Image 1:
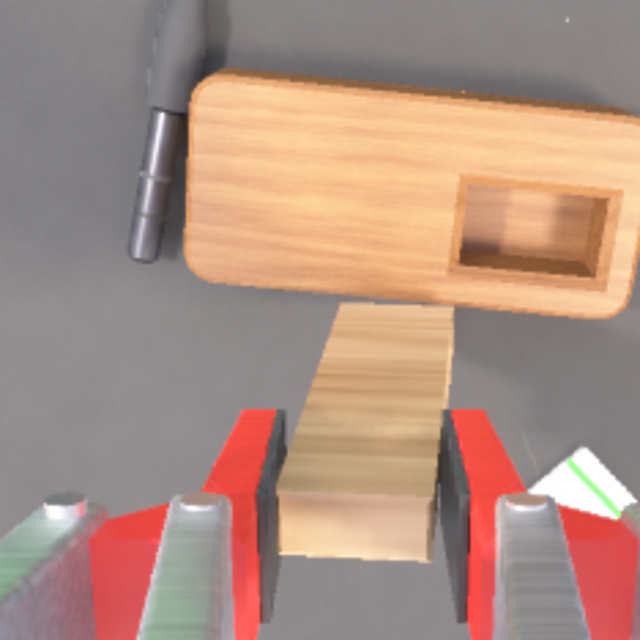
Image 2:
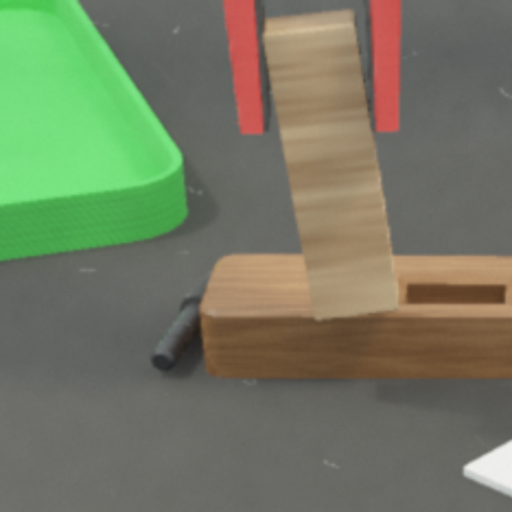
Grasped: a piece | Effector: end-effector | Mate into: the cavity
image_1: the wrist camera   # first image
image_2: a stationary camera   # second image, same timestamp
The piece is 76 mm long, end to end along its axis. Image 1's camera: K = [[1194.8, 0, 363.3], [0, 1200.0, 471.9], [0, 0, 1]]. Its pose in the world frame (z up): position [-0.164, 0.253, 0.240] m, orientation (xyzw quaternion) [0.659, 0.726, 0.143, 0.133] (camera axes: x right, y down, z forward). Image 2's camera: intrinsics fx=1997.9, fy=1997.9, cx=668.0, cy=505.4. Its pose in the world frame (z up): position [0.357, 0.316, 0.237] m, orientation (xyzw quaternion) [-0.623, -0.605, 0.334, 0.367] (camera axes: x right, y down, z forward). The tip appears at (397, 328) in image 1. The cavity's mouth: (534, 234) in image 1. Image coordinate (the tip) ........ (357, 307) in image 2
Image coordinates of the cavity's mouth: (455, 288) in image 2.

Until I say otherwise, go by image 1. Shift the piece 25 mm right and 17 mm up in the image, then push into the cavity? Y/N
No. Tilt the piece's back end 5 deg right and 5 deg up in the image, pivoting on its tip. Twist it 6 deg clockwise, as seen from its back end. Then make that move, and push it straight in.
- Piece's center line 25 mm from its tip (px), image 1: (385, 379)
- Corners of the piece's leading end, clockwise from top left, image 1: (345, 305), (449, 308), (448, 350), (345, 347)
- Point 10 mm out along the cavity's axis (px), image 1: (541, 245)
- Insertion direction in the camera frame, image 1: [0.01, -0.38, 0.92]
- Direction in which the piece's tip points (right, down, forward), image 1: [0.10, -0.45, 0.89]
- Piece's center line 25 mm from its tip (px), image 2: (342, 218)
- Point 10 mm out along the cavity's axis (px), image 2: (454, 253)
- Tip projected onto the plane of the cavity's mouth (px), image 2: (357, 320)
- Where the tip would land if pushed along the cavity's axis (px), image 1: (396, 323)
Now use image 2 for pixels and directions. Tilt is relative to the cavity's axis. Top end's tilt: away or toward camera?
toward
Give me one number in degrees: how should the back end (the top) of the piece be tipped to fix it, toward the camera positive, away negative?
-5°
